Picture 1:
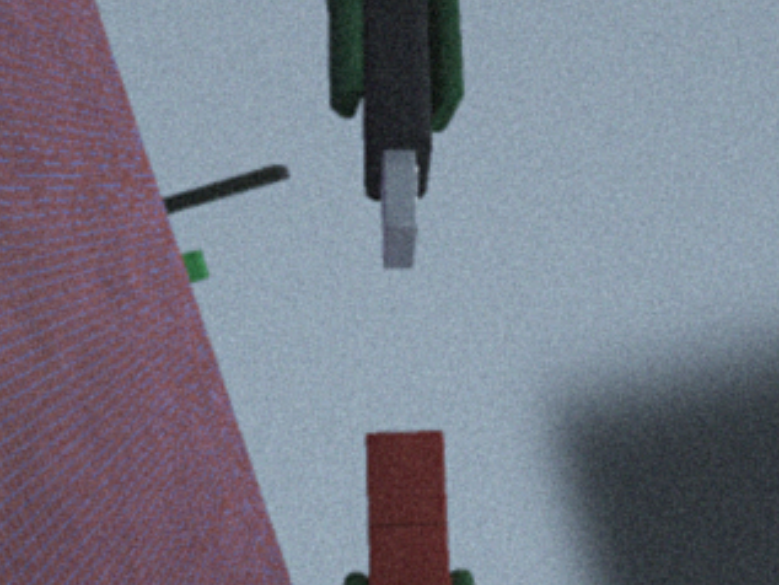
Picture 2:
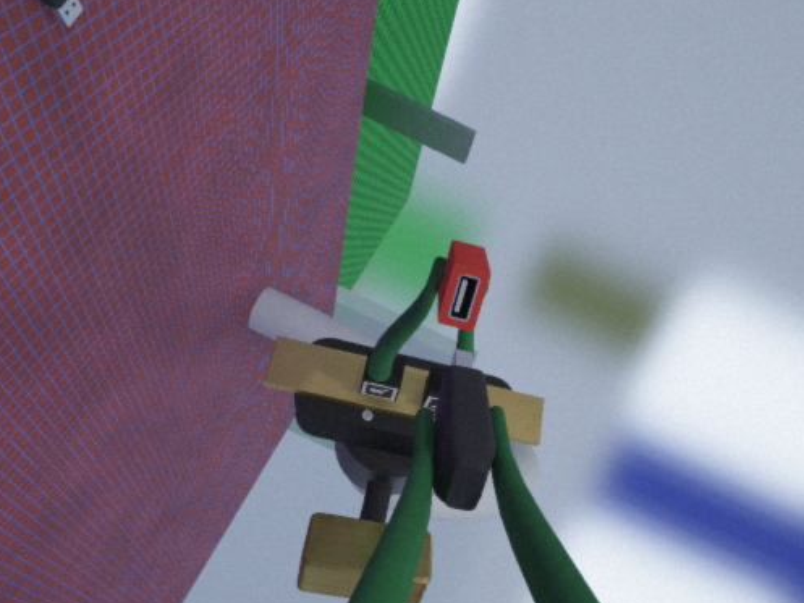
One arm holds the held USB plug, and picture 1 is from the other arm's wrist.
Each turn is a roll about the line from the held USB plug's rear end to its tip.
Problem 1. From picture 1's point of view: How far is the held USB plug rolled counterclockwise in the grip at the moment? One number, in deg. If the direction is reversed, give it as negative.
14
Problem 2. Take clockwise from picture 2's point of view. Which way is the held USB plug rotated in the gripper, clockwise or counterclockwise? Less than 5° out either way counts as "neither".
Clockwise
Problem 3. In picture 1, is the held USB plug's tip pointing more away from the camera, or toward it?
Toward
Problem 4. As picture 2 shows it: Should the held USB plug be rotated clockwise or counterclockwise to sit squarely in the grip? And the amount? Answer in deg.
Counterclockwise, 14°
